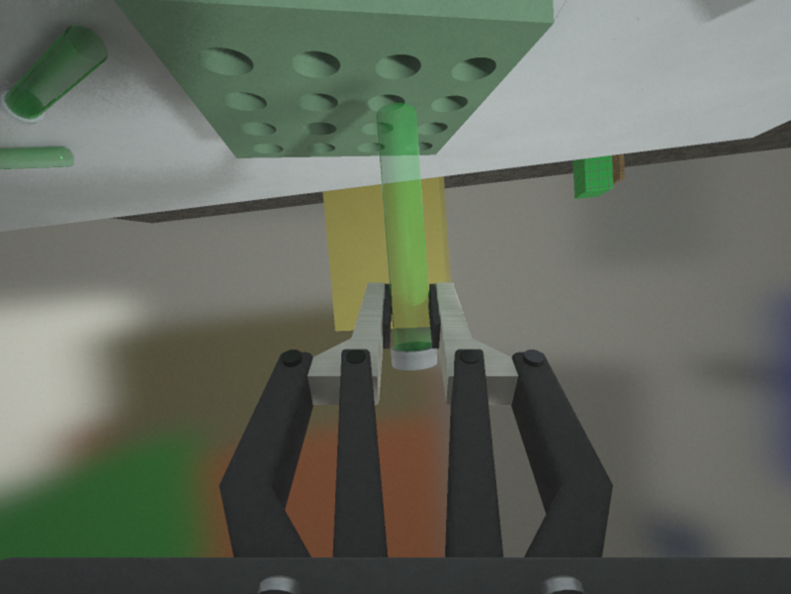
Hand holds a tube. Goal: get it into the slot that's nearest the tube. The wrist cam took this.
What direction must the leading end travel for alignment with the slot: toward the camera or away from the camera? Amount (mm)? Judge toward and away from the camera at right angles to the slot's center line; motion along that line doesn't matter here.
toward, 3.4 mm
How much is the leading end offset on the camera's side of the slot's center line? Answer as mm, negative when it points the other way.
-3.4
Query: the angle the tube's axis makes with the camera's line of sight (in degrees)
68.6°
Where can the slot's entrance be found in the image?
(398, 67)
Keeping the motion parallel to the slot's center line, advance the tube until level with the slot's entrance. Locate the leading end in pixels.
(393, 74)
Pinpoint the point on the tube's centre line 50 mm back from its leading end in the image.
(408, 276)
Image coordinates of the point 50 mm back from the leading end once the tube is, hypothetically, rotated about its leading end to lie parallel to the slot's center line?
(408, 276)
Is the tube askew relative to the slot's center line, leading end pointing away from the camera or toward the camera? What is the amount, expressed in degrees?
toward, 0.8°
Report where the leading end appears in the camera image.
(396, 110)
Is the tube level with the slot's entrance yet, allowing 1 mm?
no
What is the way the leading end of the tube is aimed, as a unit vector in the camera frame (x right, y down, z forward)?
[-0.07, -0.99, -0.08]
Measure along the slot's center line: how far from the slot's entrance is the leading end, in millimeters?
10.6 mm
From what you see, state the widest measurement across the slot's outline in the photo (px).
46 px
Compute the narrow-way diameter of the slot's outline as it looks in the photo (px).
25 px
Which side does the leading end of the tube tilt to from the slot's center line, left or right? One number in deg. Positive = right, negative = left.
0.1
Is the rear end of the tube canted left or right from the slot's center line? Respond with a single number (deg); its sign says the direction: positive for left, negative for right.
0.1
